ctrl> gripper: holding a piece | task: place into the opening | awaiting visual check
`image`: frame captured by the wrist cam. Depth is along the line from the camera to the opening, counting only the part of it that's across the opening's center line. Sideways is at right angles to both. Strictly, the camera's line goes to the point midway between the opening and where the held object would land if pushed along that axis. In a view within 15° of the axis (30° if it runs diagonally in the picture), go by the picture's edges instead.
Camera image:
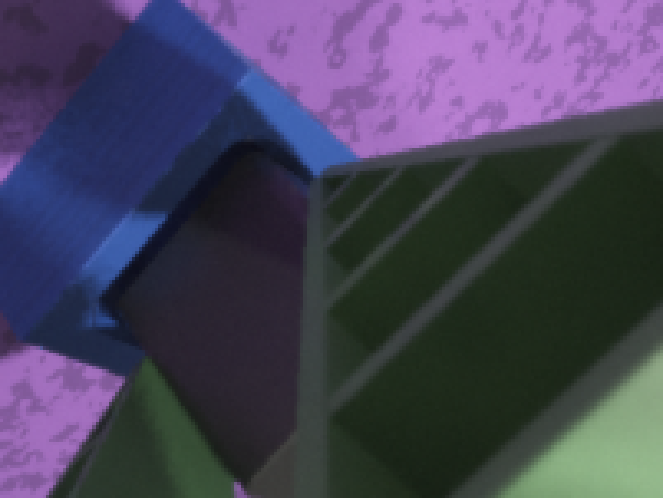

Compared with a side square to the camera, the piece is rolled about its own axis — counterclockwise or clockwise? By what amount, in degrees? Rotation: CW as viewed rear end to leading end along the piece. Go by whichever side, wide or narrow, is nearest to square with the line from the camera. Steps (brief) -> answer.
Across its leading end, its midline runs from (145, 322) to (280, 168)
Square to the camera, that would run from (131, 314) to (291, 179)
So it's rolled about 14° counterclockwise
So: Counterclockwise, 14°
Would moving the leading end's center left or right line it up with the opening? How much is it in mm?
Left, 1.0 mm
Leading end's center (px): (211, 246)
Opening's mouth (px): (207, 251)
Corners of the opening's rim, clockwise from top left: (246, 138), (315, 188), (172, 349), (92, 317)
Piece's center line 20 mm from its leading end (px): (280, 328)
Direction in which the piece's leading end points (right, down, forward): [-0.53, -0.61, 0.58]
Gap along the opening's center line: 0.2 mm
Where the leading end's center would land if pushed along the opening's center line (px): (211, 246)
